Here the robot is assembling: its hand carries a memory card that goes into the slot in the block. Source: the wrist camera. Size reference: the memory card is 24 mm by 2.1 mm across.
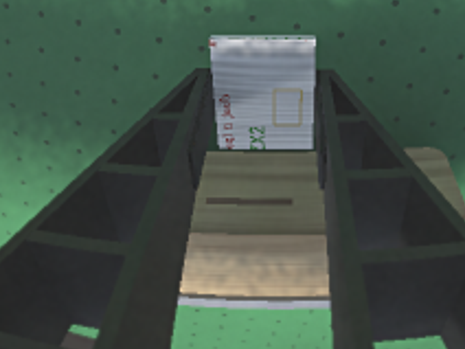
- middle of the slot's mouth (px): (248, 201)
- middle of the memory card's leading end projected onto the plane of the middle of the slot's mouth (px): (267, 202)
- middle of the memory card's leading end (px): (265, 147)
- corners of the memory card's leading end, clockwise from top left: (220, 143), (311, 144), (312, 149), (219, 148)

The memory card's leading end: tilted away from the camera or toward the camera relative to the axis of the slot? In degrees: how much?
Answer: 0 degrees

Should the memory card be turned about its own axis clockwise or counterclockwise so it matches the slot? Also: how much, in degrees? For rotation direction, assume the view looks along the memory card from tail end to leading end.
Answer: 1 degree counterclockwise
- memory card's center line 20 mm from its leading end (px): (263, 82)
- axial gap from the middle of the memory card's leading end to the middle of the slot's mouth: 21 mm
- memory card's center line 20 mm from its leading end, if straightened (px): (263, 82)
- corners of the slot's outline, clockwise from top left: (206, 197), (292, 198), (292, 205), (205, 203)
